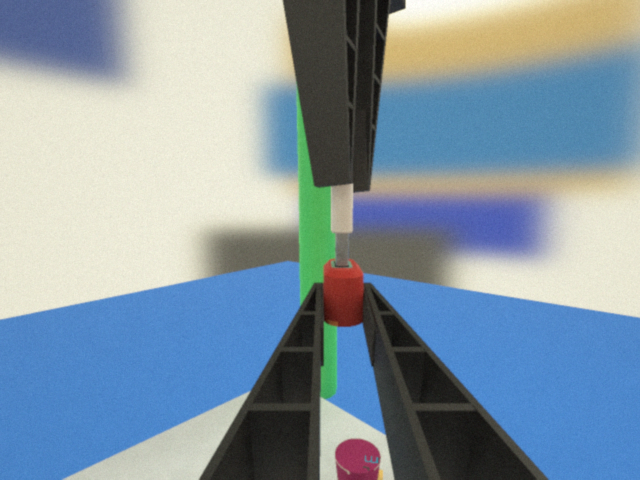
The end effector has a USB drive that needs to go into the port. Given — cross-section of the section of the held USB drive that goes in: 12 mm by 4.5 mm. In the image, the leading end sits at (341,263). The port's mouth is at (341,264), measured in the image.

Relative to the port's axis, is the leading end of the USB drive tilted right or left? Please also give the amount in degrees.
0°
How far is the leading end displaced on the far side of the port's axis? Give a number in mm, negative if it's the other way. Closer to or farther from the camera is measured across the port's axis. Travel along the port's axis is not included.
0
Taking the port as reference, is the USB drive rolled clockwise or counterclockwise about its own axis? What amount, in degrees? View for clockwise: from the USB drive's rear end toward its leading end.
0°
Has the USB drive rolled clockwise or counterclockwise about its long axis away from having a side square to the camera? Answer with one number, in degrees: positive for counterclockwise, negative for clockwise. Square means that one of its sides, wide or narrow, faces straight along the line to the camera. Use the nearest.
3
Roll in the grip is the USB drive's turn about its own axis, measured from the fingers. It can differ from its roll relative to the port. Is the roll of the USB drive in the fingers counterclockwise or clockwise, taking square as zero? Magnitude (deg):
28° counterclockwise
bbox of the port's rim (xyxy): [333, 261, 349, 267]
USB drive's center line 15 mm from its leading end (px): (341,223)
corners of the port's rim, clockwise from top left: (333,261), (347,261), (349,267), (334,267)
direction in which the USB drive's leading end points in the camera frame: [0.00, 0.99, 0.10]
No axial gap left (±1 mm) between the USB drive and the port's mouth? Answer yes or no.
yes
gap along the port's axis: 0 mm
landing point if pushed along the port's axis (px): (341,263)
